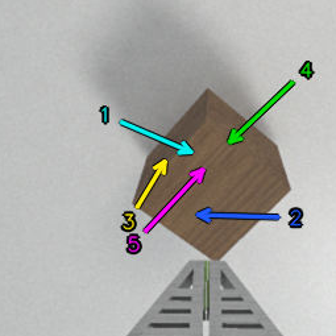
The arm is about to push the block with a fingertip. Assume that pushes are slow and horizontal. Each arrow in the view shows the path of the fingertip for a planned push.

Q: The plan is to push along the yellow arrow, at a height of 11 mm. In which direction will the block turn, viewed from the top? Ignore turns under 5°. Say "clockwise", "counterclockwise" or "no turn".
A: clockwise
